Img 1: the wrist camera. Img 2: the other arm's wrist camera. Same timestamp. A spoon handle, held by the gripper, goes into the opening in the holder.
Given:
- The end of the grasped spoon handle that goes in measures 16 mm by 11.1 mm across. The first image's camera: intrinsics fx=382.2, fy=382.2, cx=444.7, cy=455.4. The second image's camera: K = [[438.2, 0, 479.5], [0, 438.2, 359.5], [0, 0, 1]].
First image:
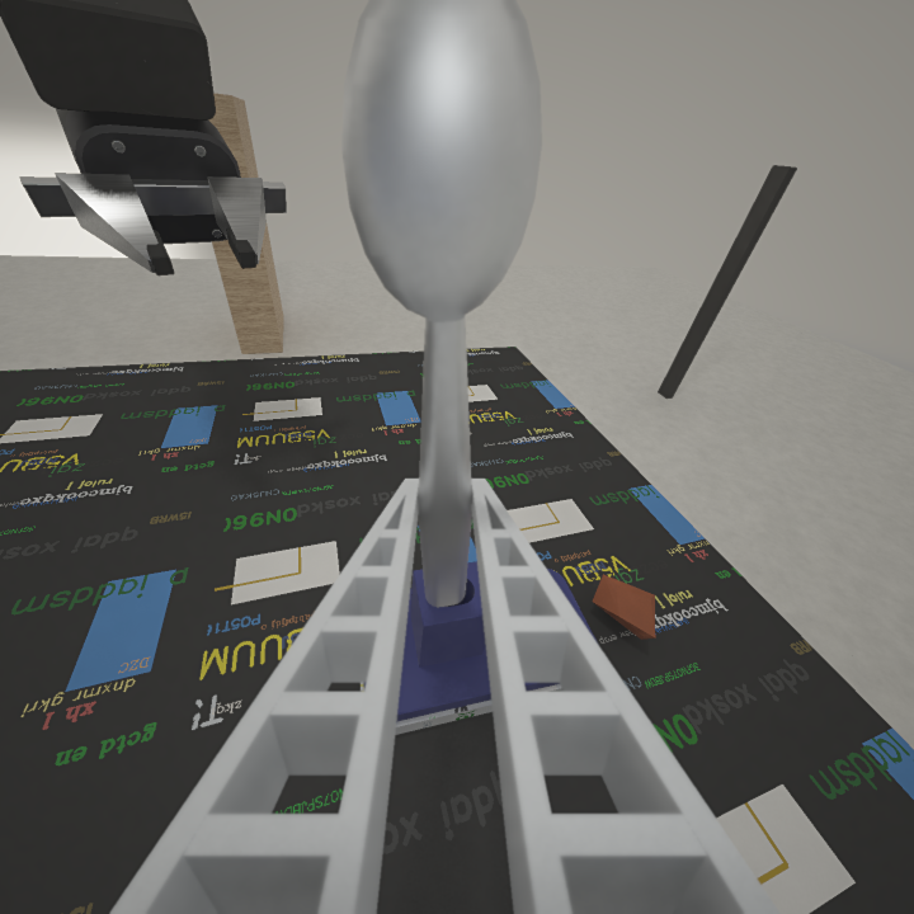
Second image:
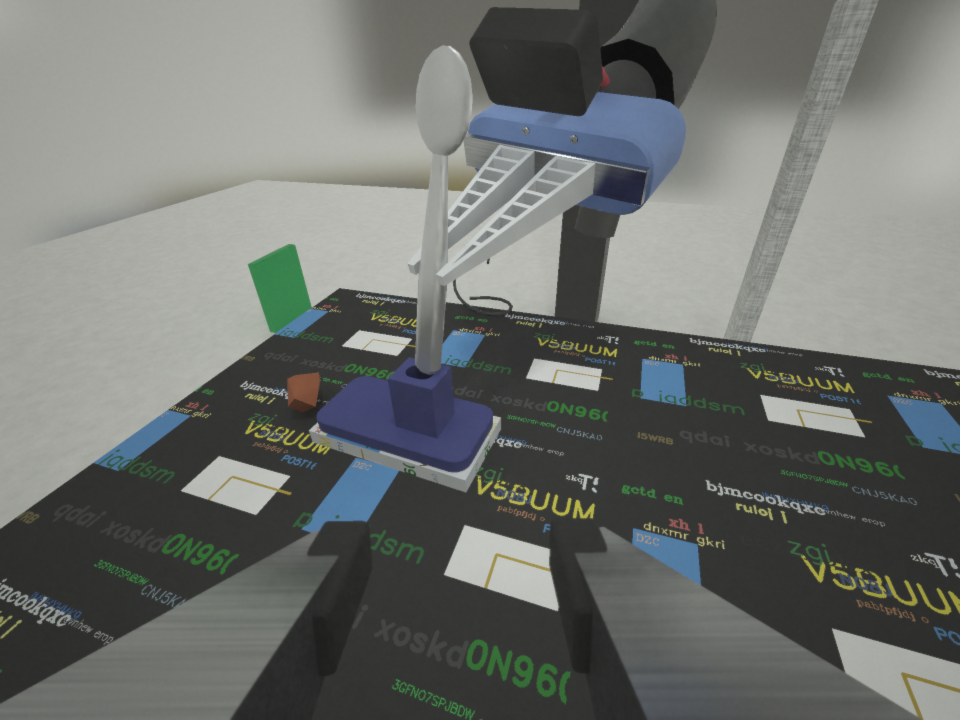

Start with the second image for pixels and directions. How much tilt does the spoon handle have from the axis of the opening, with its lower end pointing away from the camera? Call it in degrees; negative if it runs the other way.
-0.8
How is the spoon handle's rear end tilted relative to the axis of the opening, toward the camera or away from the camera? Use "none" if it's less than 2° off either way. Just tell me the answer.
none
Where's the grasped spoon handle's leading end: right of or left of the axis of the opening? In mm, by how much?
5 mm right
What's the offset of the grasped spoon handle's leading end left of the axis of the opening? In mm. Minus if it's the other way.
-5
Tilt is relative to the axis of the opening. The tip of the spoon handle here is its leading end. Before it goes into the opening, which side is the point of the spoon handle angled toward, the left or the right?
It's angled toward the left.
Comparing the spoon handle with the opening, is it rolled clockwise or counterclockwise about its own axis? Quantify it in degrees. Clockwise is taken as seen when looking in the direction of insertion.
2.1° clockwise
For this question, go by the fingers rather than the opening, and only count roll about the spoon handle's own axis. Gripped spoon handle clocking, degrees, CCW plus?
+10.4°
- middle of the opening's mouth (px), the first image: (453, 590)
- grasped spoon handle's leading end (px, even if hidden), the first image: (445, 596)
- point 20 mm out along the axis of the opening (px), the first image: (458, 562)
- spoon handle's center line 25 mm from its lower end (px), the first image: (445, 566)
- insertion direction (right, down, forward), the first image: [-0.09, 0.76, 0.64]
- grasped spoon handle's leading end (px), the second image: (427, 370)
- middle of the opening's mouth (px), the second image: (419, 372)
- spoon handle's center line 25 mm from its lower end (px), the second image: (429, 333)
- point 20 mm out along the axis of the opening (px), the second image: (416, 343)
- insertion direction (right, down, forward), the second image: [0.02, 0.83, 0.56]
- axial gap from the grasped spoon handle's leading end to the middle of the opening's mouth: 1 mm
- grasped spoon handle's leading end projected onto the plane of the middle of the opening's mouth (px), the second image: (427, 371)
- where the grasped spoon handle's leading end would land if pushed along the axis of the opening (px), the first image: (445, 597)
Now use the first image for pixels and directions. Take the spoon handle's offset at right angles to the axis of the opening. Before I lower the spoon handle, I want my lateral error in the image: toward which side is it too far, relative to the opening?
The left.
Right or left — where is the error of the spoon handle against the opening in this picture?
Left
